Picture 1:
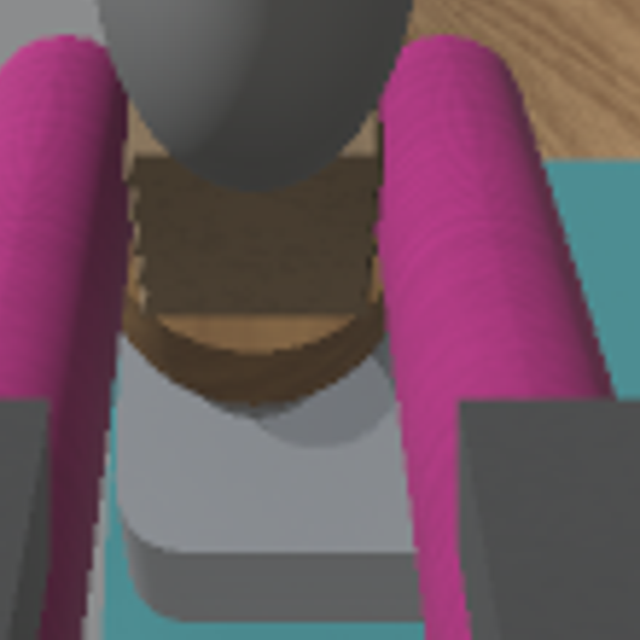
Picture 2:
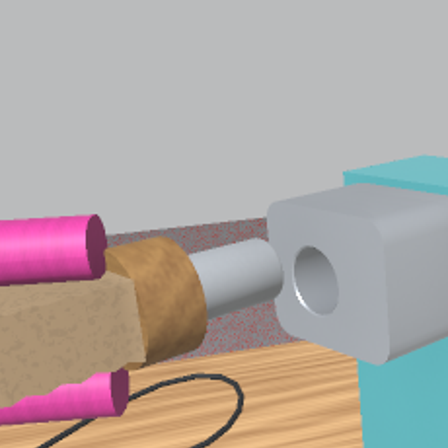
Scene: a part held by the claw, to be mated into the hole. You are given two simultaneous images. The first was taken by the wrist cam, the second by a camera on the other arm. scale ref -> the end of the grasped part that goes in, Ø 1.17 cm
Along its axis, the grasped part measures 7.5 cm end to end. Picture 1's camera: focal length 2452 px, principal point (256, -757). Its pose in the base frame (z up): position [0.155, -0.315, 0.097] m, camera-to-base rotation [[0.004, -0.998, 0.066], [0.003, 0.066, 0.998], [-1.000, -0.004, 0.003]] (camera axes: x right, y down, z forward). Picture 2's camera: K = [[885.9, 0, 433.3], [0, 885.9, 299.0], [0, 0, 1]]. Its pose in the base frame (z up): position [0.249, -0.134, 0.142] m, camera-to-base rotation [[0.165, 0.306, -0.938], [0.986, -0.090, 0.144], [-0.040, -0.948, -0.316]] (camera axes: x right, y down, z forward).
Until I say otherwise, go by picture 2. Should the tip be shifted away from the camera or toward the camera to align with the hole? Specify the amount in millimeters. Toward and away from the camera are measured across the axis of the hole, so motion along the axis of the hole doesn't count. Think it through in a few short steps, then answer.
Picture 2: tip at (264, 268), hole at (314, 281)
Picture 1: tip at (255, 330), hole at (318, 345)
Let g be the gap along the axis, d the offset away from picture 2's camera, and s the offset downward in picture 2
s ≈ -5.0 mm
In picture 2 it looks 7.9 mm out along the axis: 0.81 g + 0.58 d + 0.01 s = 7.9
In picture 1 it looks 0.6 mm out along the axis: 0.28 g - 0.87 d + 0.39 s = 0.6
Solving: g = 9.7 mm, d = 0.2 mm
Answer: Toward, 0.2 mm

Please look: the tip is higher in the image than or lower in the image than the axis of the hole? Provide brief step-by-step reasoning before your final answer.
Tip at (264, 268), hole at (314, 281)
Gap along the axis ≈ 9.6 mm
Pushed straight in, it lands at (306, 256)
Its miss has a component of 26.3 px up in the image
Scale that way ≈ 5.28 px/mm
Offset = 26.3 / 5.28 = 5.0 mm
Answer: Higher

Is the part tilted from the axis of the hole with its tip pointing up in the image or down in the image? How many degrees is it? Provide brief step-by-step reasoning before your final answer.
Tip at (264, 268)
30 mm back along its center line: (110, 312)
If it were straight, that would be at (110, 312)
The difference has a component of 0.0 px down in the image
At about 6.29 px/mm, that's 0.0 / 6.29 = 0.0 mm
Its rear end leans asin(0.0 / 30) = 0° that way
Answer: 0°
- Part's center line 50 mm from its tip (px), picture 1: (254, 37)
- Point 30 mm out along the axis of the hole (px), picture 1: (327, 198)
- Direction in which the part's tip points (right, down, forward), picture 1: [0.00, 0.65, 0.76]
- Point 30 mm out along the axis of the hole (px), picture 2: (174, 325)
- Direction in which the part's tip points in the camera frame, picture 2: [0.69, -0.26, 0.68]
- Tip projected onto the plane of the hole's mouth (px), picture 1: (255, 372)
